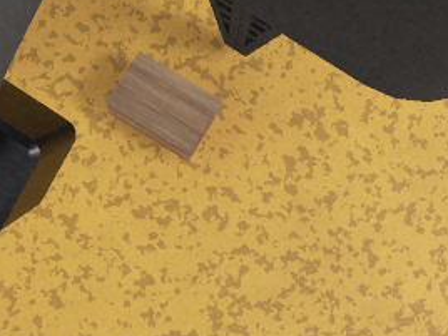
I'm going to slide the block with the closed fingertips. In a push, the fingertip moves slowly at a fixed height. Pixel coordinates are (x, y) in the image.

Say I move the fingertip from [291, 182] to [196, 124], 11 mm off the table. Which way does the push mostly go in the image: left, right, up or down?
left

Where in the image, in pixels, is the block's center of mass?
[164, 107]

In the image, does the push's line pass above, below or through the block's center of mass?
Through it

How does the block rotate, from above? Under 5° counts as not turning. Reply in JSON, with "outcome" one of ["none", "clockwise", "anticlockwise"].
{"outcome": "none"}
